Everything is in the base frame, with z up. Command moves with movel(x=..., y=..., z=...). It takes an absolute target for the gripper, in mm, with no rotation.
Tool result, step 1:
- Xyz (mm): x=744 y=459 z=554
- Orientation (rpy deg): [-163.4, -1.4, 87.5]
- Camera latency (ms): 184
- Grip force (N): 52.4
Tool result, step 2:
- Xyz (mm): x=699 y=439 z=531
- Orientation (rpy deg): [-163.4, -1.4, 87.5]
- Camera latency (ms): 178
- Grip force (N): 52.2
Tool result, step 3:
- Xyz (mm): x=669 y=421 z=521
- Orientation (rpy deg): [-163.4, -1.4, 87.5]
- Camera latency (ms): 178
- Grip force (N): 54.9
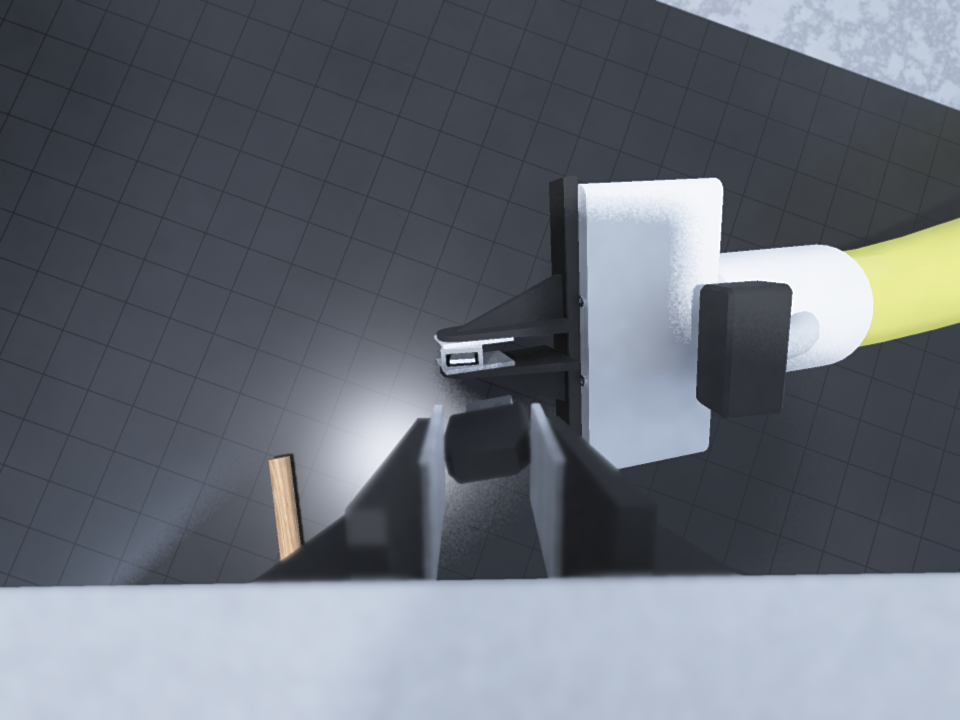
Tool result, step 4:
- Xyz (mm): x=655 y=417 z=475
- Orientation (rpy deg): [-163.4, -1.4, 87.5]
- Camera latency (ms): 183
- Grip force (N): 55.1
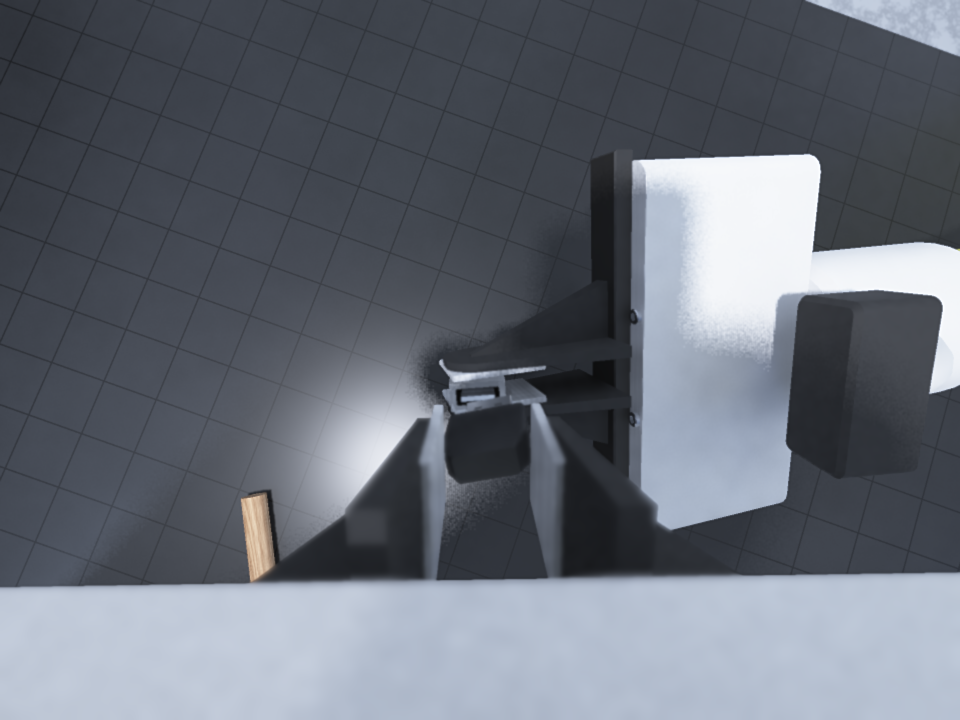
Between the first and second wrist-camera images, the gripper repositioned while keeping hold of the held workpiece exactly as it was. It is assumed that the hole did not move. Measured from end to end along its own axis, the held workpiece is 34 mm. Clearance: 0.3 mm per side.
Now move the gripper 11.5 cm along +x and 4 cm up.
movel(x=770, y=417, z=515)
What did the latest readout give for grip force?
55.1 N
